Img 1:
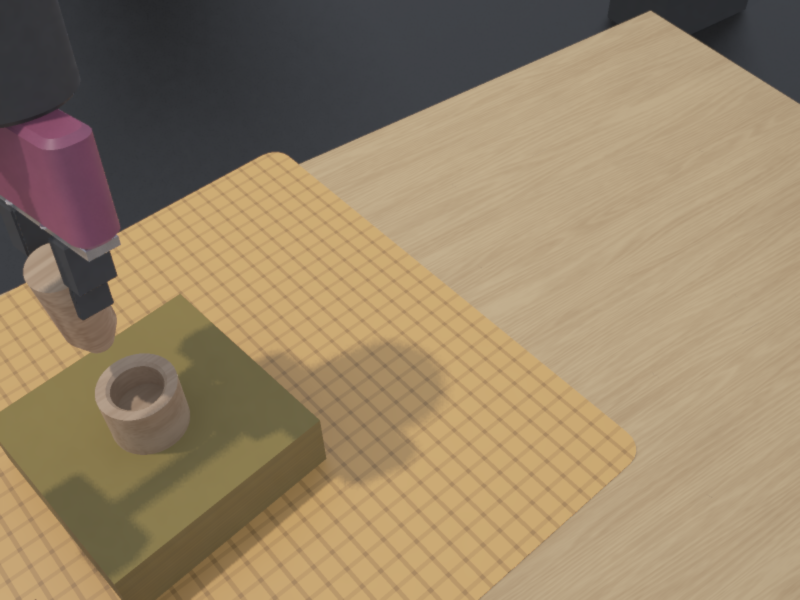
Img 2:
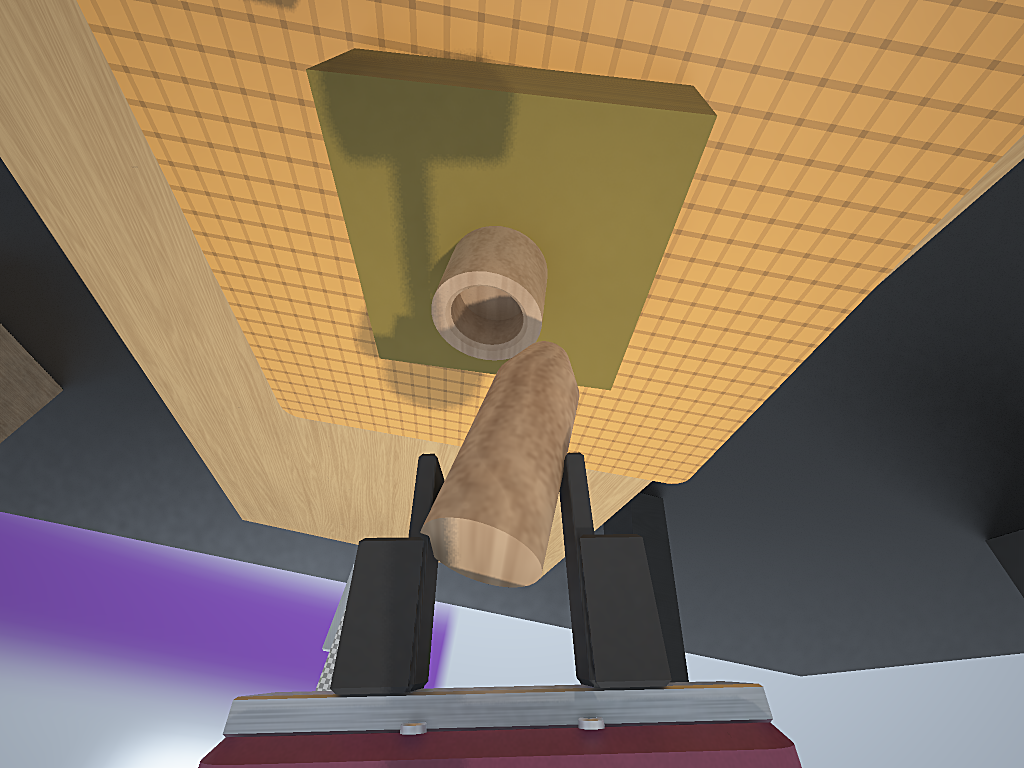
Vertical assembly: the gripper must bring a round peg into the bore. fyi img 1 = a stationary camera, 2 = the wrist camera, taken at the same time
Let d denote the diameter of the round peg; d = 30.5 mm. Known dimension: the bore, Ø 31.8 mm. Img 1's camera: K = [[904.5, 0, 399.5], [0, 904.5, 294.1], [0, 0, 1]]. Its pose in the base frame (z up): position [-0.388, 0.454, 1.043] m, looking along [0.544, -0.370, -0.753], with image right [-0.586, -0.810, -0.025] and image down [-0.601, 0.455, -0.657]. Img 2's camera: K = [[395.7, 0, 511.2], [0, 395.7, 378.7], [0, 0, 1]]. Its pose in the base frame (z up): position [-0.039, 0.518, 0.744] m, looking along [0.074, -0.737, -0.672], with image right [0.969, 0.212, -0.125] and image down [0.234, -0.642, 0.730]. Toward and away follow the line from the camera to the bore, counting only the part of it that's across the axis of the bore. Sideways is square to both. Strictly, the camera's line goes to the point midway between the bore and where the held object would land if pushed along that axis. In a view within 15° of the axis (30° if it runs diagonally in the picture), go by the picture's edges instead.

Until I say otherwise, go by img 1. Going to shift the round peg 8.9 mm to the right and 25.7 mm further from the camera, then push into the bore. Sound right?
Not yet. That move goes the wrong way. Swing the round peg's rear end 4° to the right and 10° further from the camera, pivoting on its leading end. Move the round peg 8.9 mm to the right and 25.7 mm nearer to the camera. Then slide it straight in.
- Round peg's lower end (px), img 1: (98, 339)
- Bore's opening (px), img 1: (136, 385)
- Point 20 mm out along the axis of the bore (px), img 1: (127, 365)
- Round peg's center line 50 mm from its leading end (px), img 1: (72, 296)
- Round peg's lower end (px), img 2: (546, 360)
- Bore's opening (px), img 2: (486, 320)
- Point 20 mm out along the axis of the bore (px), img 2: (477, 352)
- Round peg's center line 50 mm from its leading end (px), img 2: (512, 460)
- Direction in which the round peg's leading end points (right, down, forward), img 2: [0.27, -0.62, 0.74]
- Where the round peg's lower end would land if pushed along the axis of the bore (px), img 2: (549, 325)
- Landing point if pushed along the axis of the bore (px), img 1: (108, 361)
